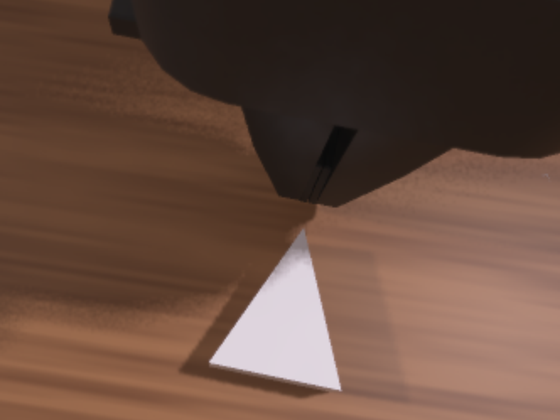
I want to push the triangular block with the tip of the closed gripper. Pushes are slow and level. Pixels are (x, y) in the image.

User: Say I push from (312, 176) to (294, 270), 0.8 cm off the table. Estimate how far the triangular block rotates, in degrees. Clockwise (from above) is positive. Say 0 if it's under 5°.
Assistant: 0
